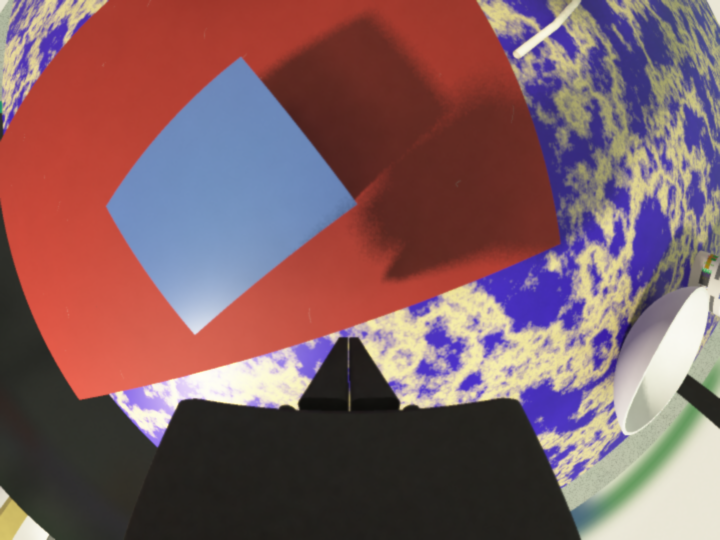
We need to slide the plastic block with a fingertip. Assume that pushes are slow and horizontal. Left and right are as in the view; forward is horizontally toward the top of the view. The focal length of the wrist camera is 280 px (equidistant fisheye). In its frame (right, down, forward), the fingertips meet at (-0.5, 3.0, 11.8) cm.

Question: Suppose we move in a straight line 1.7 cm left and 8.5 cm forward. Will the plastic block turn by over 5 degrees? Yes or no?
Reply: Yes
